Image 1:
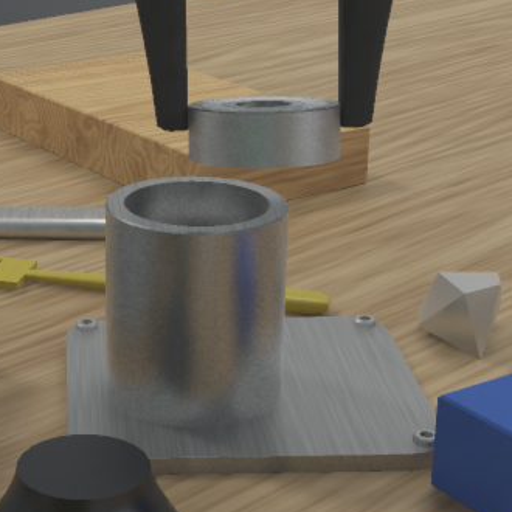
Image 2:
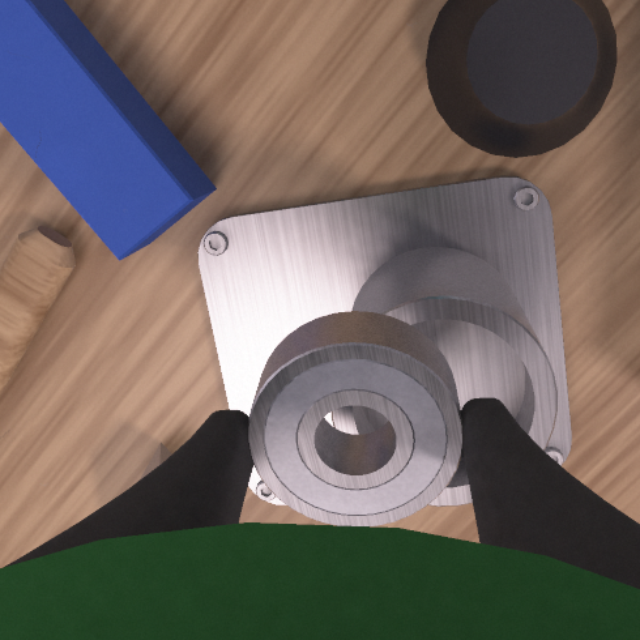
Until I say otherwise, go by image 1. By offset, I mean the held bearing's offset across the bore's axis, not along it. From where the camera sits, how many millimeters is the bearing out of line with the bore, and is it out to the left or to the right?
15 mm, to the right
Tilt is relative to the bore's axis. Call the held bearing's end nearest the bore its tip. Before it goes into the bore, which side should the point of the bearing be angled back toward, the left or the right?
It should be angled back toward the left.
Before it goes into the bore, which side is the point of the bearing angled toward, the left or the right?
It's angled toward the right.
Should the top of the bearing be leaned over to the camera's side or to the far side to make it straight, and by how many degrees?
To the camera's side, 8 degrees.
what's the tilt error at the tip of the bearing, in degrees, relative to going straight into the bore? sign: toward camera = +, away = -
+8°
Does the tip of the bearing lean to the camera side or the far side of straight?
It leans to the camera side, by 8°.
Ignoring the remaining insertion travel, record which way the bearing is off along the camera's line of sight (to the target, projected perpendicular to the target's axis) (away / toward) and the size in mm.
Toward, 6 mm
